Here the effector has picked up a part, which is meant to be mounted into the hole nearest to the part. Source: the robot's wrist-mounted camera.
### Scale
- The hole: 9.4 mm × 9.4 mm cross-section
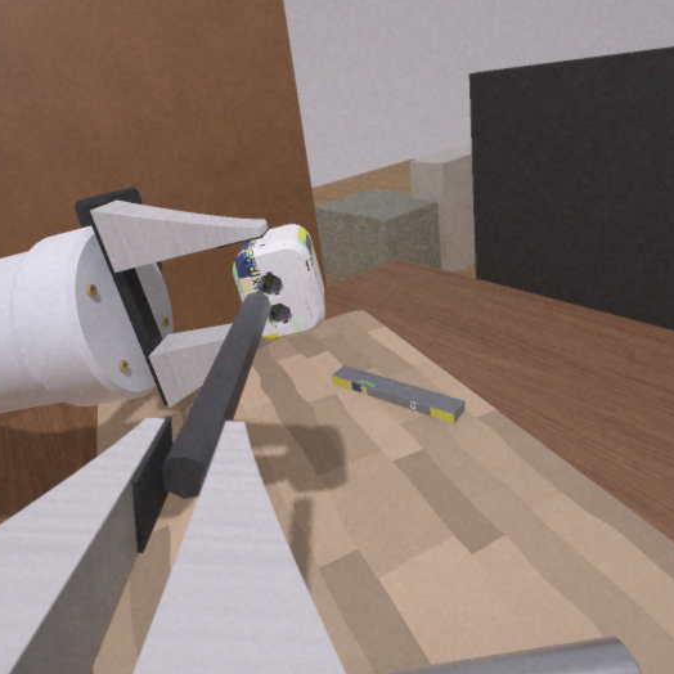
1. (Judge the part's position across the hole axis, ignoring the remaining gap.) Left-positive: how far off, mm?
2.6 mm

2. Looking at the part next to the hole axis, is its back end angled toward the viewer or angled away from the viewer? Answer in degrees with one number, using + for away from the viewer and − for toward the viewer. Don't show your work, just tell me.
1

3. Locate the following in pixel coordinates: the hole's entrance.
(270, 286)

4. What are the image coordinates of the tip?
(257, 304)

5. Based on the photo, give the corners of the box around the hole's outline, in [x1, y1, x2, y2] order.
[256, 273, 283, 299]

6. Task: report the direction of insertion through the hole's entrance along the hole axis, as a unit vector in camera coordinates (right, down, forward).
[0.02, -0.32, 0.95]

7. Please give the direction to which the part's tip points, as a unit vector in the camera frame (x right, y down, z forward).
[0.06, -0.32, 0.94]

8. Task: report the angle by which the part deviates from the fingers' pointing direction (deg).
3 deg

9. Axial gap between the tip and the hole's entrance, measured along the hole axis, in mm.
16.0 mm

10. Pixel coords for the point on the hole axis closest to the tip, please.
(265, 301)

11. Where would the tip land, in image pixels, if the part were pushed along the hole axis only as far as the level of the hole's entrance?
(262, 289)
